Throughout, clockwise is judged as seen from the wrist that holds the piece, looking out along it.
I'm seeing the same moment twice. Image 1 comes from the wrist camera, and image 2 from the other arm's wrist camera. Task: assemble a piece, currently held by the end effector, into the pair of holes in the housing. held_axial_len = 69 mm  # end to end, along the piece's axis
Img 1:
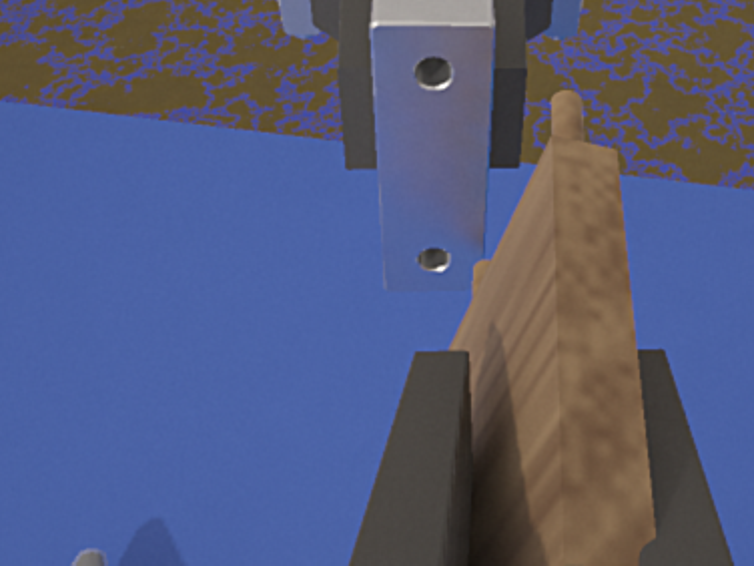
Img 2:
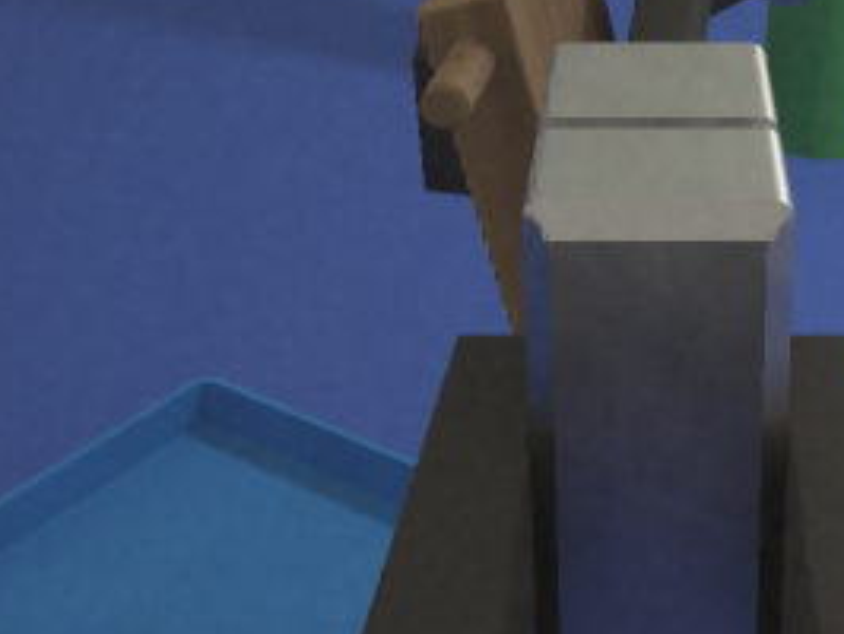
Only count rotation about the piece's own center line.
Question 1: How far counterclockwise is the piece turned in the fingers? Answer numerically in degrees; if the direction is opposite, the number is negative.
-19

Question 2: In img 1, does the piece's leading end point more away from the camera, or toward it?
Away
